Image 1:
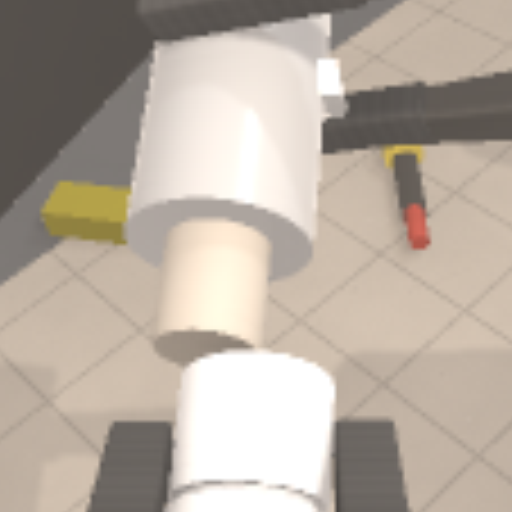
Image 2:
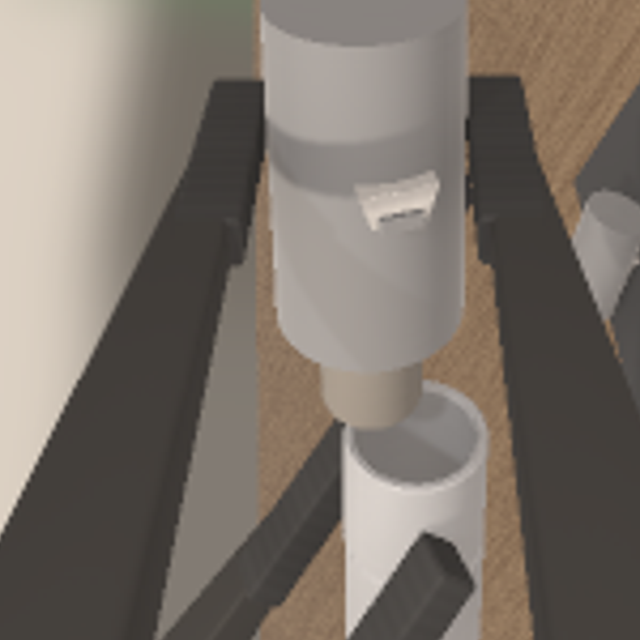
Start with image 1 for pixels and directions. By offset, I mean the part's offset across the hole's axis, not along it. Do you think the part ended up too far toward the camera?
Yes

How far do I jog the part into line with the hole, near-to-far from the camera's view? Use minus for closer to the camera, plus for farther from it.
+3.7 mm

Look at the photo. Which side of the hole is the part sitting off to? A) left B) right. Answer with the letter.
A

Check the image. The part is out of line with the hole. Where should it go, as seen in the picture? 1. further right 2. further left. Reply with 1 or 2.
1

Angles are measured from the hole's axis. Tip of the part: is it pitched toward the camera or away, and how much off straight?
Away, 2°
